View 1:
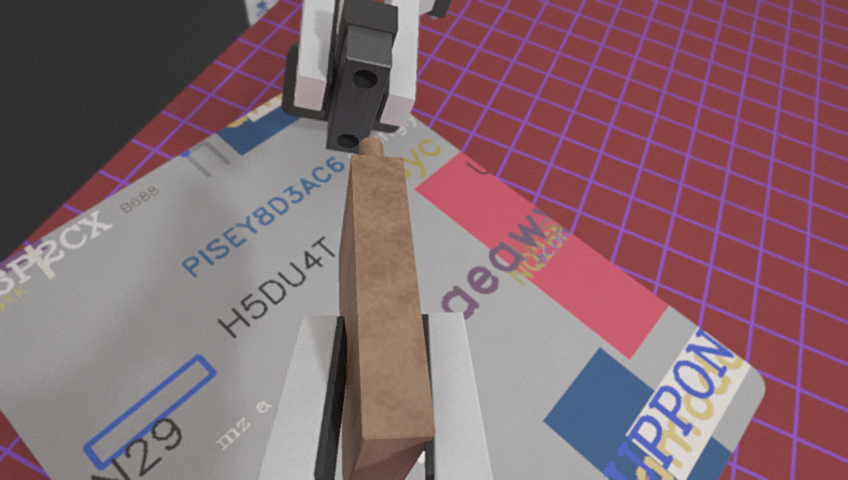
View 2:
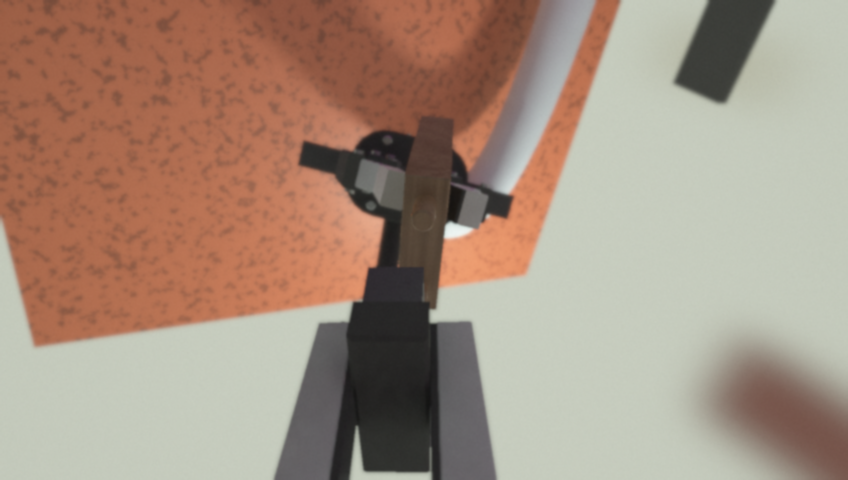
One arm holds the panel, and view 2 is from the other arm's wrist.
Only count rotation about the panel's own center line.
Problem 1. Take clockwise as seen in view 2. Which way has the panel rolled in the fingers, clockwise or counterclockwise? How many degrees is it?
11.3° counterclockwise
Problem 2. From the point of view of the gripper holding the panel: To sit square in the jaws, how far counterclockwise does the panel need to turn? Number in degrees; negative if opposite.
11.3
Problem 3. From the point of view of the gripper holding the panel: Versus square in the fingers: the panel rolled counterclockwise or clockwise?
Clockwise
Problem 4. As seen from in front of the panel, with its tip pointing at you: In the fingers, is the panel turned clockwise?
No
